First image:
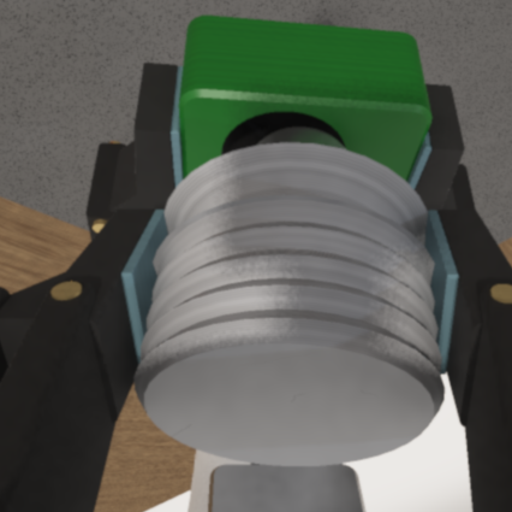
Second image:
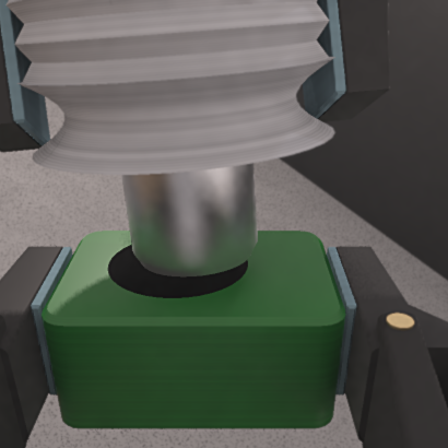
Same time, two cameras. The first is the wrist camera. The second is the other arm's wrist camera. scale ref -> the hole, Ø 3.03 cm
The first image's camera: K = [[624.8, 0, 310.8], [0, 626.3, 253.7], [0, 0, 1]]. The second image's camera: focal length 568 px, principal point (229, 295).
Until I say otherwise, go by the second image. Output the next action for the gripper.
Swing the grasped component's back end 4° to the right and 5° nearer to the camera, pivoting on its tip. Shift the grasped component 4 mm to the left. Then slide it straight in.
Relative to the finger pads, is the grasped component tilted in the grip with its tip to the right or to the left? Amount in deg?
0°
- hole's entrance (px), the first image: (284, 156)
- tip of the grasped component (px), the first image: (300, 165)
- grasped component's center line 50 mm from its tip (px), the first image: (292, 346)
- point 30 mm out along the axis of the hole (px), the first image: (285, 261)
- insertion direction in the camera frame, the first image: [-0.04, -0.84, 0.54]
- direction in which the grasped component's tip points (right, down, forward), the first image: [0.02, -0.79, 0.62]
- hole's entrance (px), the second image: (178, 263)
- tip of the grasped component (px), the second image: (196, 254)
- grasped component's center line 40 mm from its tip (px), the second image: (176, 52)
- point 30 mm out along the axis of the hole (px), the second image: (171, 122)
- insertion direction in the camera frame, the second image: [0.00, 0.87, 0.50]
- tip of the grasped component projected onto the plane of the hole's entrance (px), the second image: (196, 263)
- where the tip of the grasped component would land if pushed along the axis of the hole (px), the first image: (300, 158)
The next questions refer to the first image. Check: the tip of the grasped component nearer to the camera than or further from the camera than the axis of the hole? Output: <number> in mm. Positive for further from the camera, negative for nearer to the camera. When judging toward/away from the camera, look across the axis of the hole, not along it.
1
